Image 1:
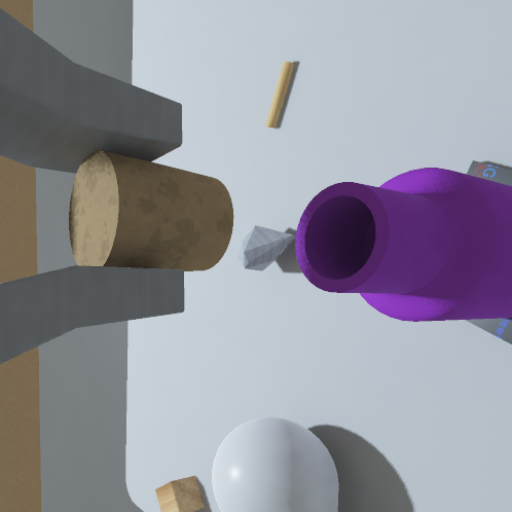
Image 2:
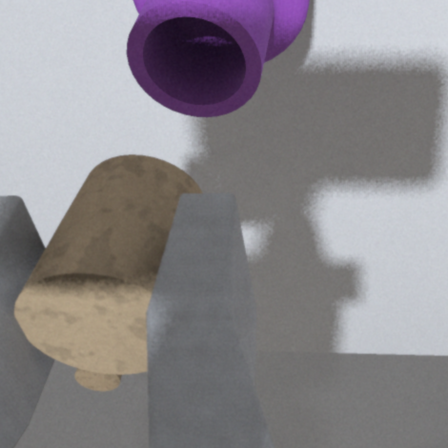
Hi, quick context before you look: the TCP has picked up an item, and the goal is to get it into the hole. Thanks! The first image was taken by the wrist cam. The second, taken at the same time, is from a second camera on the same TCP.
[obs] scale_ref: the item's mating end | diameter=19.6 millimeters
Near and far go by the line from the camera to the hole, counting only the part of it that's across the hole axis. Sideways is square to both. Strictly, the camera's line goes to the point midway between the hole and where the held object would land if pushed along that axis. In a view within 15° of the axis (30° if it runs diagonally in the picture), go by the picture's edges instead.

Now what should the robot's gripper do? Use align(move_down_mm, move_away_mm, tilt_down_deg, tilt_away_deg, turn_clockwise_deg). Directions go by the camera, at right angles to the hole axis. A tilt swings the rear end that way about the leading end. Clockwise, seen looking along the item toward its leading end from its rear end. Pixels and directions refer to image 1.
align(-0.1, 0.0, 0, 0, 0)
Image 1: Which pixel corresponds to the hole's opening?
(337,238)
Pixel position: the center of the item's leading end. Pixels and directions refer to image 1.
(203,224)
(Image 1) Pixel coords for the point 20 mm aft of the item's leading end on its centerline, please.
(110,215)
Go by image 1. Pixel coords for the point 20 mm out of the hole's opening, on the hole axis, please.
(277,231)
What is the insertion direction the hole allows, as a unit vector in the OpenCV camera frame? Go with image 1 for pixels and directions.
[0.86, -0.01, 0.52]
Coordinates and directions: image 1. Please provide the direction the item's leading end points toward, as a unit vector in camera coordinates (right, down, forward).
[0.86, -0.01, 0.51]
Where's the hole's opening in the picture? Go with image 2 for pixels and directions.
(194,63)
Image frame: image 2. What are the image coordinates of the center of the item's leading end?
(145,200)
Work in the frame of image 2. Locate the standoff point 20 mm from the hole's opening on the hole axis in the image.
(173,123)
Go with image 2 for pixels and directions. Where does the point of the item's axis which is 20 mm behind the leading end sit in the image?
(109,304)
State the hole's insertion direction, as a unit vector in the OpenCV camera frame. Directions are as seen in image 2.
[0.00, -0.66, 0.75]
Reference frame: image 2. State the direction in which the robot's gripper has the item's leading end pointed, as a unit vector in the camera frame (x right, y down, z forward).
[0.00, -0.66, 0.75]
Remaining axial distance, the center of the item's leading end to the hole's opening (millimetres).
39.9 mm
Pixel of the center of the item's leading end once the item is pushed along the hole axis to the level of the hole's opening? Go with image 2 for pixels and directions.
(194,62)
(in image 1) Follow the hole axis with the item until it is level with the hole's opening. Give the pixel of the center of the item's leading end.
(337,238)
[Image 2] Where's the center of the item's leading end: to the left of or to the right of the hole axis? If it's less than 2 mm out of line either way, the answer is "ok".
ok
